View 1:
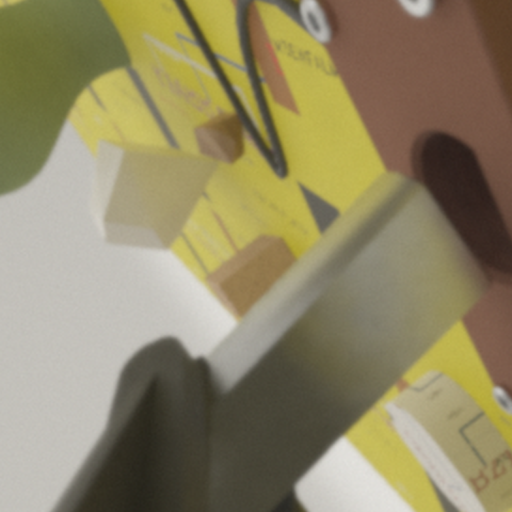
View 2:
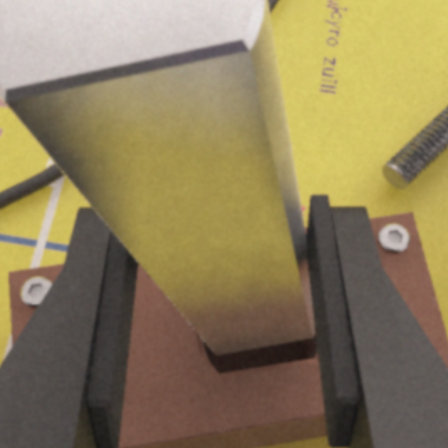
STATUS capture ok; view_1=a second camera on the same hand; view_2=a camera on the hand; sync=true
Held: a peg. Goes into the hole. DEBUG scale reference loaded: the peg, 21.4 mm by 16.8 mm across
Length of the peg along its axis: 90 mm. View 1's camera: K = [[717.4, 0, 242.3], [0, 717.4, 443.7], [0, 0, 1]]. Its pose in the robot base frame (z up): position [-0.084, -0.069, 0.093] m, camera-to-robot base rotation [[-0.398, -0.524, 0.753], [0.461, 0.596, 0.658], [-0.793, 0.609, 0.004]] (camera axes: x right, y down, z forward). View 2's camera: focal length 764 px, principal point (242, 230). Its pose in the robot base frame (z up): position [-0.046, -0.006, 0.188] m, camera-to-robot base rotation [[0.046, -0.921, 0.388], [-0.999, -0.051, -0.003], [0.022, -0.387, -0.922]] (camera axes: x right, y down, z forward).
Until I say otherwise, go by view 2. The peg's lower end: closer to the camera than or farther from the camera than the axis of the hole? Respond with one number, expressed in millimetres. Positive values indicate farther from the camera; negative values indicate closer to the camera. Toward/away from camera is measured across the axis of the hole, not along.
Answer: +1.9

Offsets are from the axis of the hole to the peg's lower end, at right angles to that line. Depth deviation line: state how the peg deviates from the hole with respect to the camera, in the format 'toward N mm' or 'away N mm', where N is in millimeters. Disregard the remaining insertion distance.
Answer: away 1.9 mm
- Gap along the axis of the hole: 4.0 mm
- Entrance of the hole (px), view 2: (261, 331)
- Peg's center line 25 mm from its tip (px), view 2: (240, 273)
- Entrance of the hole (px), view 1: (469, 211)
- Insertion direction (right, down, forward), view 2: [-0.02, 0.39, 0.92]
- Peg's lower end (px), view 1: (437, 229)
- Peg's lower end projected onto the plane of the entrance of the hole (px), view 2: (258, 320)
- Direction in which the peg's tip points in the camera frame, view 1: [0.70, -0.72, -0.07]
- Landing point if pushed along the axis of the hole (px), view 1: (461, 211)
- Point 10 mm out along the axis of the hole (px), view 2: (263, 315)
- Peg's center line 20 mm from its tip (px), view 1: (332, 336)
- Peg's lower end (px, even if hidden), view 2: (259, 314)
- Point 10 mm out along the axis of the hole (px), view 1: (409, 257)

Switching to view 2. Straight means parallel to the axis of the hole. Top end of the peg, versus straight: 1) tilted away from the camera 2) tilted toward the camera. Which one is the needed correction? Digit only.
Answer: 1

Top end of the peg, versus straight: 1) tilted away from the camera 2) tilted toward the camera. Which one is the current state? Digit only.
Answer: 2

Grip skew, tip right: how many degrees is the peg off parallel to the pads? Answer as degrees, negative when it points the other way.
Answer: +9

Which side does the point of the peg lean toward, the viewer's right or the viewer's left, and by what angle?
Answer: The viewer's right, 9°

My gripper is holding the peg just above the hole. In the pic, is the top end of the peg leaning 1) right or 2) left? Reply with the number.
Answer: 2

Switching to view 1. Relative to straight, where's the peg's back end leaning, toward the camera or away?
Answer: It's leaning away from the camera.

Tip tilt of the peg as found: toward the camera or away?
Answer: As found, the tip is tilted 3° toward the camera.

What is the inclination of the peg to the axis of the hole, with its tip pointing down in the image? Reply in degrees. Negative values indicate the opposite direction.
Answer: -9

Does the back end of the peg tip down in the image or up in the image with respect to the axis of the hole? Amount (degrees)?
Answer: 9 deg down
